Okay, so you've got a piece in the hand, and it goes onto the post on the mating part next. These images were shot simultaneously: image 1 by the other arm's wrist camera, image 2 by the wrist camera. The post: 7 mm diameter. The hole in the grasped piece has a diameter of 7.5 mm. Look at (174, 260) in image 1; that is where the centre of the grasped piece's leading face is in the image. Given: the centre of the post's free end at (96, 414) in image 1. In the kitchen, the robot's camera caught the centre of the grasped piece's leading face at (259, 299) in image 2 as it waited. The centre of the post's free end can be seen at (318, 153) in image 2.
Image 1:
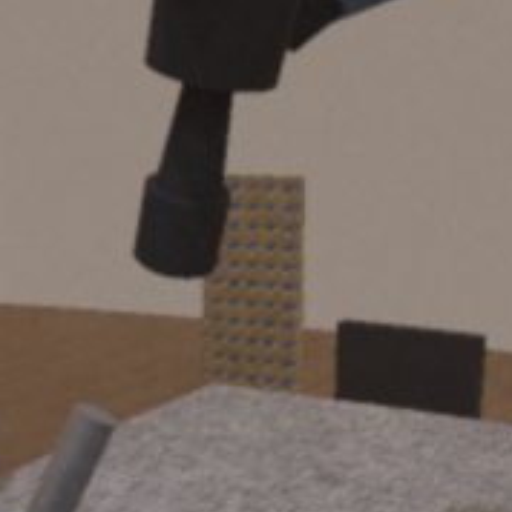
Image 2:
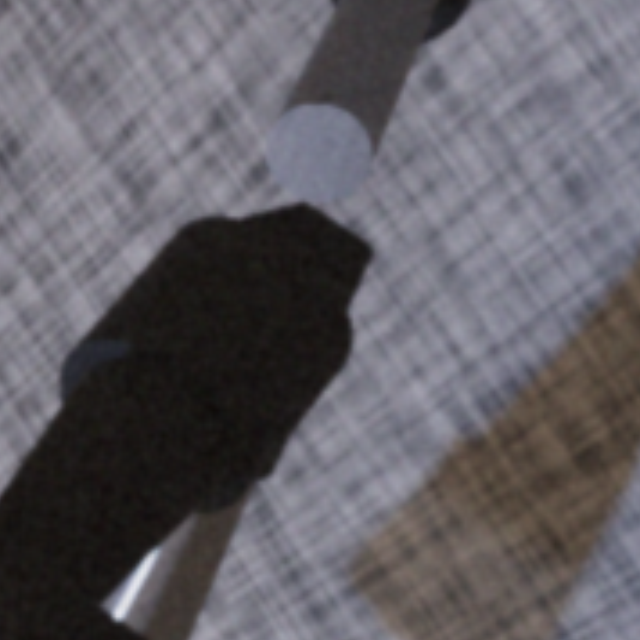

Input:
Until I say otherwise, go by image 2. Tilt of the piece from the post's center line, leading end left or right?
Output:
right
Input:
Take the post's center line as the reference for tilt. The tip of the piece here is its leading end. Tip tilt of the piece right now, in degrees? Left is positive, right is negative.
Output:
-12°
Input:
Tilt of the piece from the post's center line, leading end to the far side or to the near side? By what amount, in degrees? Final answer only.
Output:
near side, 24 degrees
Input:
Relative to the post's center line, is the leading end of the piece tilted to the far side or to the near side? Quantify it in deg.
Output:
near side, 24 degrees
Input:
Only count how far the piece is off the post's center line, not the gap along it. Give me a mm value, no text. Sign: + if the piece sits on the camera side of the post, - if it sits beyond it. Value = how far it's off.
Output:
1.2
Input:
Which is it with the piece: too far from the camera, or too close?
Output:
Too close to the camera, 1.2 mm.
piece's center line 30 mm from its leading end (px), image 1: (212, 63)
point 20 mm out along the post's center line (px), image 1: (154, 293)
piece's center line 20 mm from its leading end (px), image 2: (69, 528)
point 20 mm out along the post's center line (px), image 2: (262, 274)
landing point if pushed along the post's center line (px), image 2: (331, 140)
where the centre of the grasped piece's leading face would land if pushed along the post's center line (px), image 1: (100, 413)
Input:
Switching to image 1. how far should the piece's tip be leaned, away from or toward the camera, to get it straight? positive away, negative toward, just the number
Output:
-23°
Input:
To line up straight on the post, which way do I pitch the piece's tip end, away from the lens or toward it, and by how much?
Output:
Toward the lens, 23°
